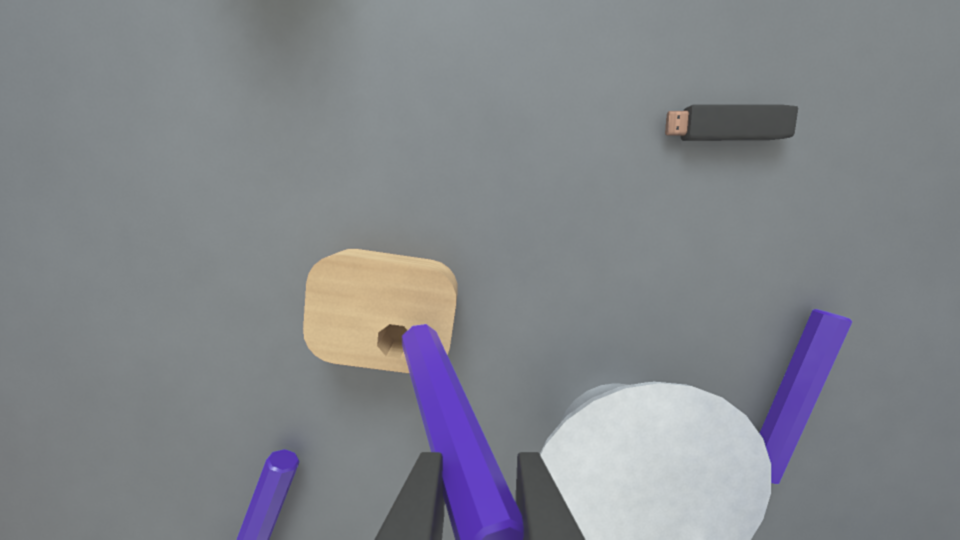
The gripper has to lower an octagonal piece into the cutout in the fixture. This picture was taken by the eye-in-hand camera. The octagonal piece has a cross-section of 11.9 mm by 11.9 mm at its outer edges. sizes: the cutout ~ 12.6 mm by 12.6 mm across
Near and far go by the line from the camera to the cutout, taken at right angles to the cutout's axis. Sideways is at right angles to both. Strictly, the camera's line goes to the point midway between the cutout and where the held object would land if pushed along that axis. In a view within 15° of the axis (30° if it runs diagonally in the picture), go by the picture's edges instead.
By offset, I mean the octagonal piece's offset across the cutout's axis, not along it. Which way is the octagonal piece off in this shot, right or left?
It's off to the right.
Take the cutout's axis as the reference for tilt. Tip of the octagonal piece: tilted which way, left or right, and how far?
20.2° to the left
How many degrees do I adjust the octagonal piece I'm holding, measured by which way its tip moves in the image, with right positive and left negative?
20.2°
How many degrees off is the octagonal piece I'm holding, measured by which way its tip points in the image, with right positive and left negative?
-20.2°
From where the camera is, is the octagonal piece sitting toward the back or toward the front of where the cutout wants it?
front
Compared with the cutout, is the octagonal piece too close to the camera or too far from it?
Too close
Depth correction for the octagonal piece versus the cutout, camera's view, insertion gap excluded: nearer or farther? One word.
farther
